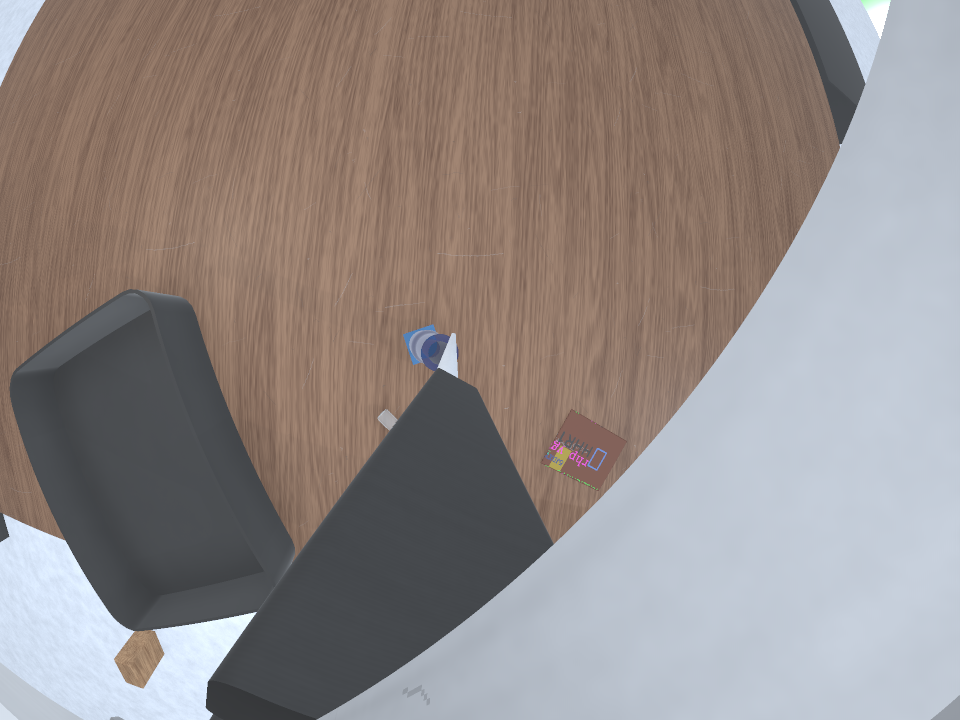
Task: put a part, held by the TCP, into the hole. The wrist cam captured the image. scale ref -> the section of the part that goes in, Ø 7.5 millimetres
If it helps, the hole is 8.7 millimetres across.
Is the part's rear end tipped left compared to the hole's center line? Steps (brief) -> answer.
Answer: Tip at [453, 335]
20 mm back along its center line: [449, 358]
If it were straight, that would be at [462, 335]
The difference has a component of 12.7 px left
At about 3.5 px/mm, that's 12.7 / 3.5 = 3.6 mm
Its rear end leans asin(3.6 / 20) = 10° that way, so its tip points right
Answer: yes

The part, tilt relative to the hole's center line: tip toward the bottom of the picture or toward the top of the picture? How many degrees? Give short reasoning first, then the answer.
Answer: Tip at [453, 335]
20 mm back along its center line: [449, 358]
If it were straight, that would be at [462, 335]
The difference has a component of 22.7 px toward the bottom of the picture
At about 3.54 px/mm, that's 22.7 / 3.54 = 6.4 mm
Its rear end leans asin(6.4 / 20) = 19° that way, so its tip points toward the top of the picture
Answer: 19° up

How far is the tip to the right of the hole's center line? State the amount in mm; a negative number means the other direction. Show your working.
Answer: Tip at [453, 335], hole at [439, 353]
Gap along the axis ≈ 15.3 mm
Pushed straight in, it lands at [448, 334]
Its miss has a component of 8.1 px right
Scale that way ≈ 2.7 px/mm
Offset = 8.1 / 2.7 = 3.0 mm
Answer: 3.0

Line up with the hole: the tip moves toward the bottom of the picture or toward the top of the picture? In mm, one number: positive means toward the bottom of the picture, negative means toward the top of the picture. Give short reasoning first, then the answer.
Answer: Tip at [453, 335], hole at [439, 353]
Gap along the axis ≈ 15.3 mm
Pushed straight in, it lands at [448, 334]
Its miss has a component of 18.2 px toward the top of the picture
Scale that way ≈ 2.72 px/mm
Offset = 18.2 / 2.72 = 6.7 mm
Answer: 6.7
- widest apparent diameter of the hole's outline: 24 px
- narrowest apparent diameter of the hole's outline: 23 px
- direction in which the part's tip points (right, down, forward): [0.00, -0.37, 0.93]
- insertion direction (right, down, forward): [-0.19, -0.05, 0.98]
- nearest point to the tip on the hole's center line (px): [444, 355]
